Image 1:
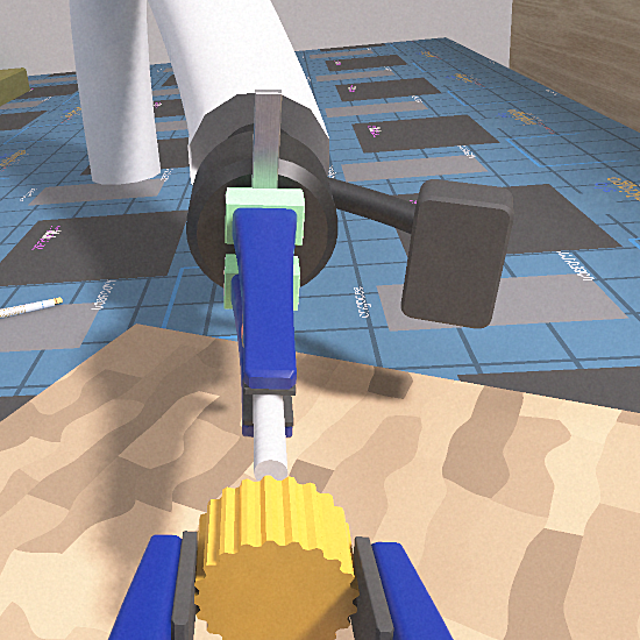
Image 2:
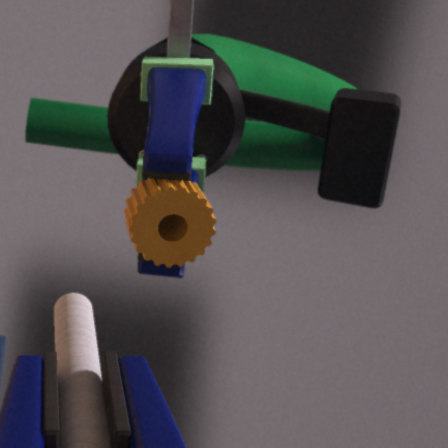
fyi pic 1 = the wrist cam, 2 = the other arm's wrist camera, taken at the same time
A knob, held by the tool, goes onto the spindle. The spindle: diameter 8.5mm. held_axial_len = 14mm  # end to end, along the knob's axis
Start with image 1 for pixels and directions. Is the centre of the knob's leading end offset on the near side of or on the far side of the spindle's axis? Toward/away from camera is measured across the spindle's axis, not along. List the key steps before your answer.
Image 1: leading end at (272, 533), spindle at (270, 472)
Image 2: leading end at (172, 228), spindle at (73, 310)
Let g be the gap along the axis, d the offset away from image 1's camera, and s the offset to the right in image 1
s ≈ -0.1 mm
In image 1 it looks 10.0 mm out along the axis: 0.66 g + 0.75 d = 10.0
In image 2 it looks 31.3 mm across the axis (right is positive): -0.99 d + 0.16 s = 31.3
Solving: g = 51.1 mm, d = -31.6 mm
So: near side
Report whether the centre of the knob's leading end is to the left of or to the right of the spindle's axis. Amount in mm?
left, 0.1 mm
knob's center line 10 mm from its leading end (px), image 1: (274, 581)
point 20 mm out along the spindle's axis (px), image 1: (273, 533)
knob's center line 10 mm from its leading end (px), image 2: (166, 214)
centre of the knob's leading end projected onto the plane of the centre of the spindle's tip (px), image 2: (215, 320)
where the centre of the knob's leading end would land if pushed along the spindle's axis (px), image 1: (266, 366)
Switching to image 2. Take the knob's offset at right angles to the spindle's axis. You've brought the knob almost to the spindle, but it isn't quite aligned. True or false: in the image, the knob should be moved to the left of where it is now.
True
